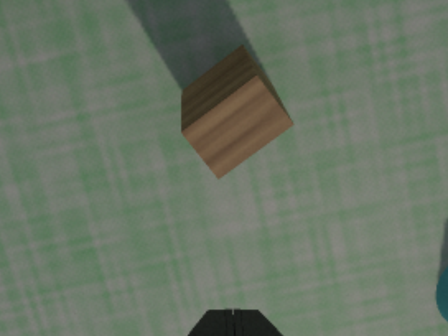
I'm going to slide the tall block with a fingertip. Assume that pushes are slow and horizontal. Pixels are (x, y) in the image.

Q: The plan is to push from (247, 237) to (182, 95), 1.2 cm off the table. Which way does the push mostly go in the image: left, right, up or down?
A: up

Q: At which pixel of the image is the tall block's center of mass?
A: (231, 105)

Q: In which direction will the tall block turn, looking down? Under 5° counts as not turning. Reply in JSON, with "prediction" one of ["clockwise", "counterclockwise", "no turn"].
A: {"prediction": "clockwise"}
